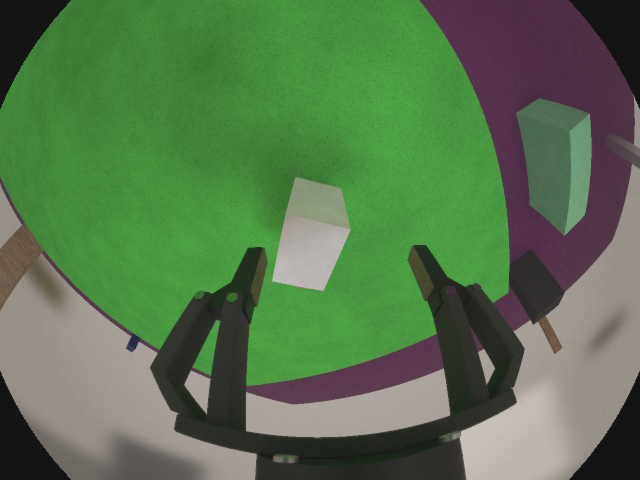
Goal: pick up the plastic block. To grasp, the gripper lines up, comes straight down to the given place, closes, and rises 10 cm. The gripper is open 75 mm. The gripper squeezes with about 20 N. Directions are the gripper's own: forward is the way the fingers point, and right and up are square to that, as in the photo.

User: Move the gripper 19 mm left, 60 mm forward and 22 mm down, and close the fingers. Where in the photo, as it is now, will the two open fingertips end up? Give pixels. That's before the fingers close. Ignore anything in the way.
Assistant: [262, 226] and [356, 225]

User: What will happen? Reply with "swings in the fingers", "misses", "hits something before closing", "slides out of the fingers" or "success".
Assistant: success
